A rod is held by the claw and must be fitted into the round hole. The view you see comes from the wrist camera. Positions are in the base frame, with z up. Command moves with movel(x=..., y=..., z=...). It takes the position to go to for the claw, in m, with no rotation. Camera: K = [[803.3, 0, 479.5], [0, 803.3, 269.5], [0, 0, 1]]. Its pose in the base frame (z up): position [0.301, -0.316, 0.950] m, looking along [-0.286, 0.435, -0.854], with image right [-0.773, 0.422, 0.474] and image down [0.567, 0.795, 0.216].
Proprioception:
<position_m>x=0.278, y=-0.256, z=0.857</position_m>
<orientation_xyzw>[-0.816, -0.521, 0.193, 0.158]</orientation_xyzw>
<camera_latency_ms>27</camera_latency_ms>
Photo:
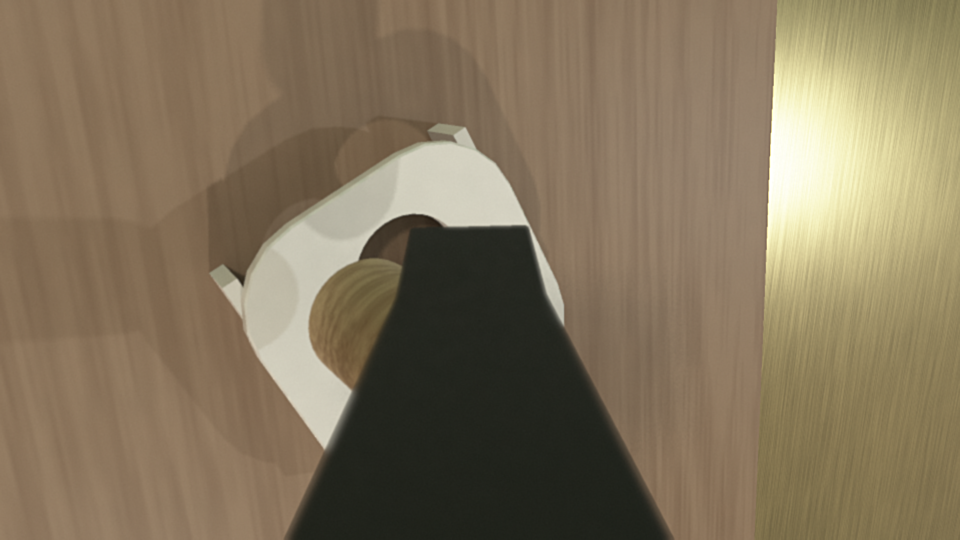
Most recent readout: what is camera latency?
27 ms
